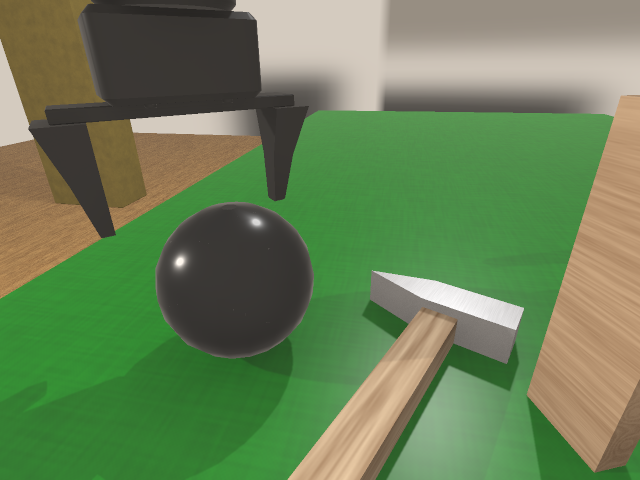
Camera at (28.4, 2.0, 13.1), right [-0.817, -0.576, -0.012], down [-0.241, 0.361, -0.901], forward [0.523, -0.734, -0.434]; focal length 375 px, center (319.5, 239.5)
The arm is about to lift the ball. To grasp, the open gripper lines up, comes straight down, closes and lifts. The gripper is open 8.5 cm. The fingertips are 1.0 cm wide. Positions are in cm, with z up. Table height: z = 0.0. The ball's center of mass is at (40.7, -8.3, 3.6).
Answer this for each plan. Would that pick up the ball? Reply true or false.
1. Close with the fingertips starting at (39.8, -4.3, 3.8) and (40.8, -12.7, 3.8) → true
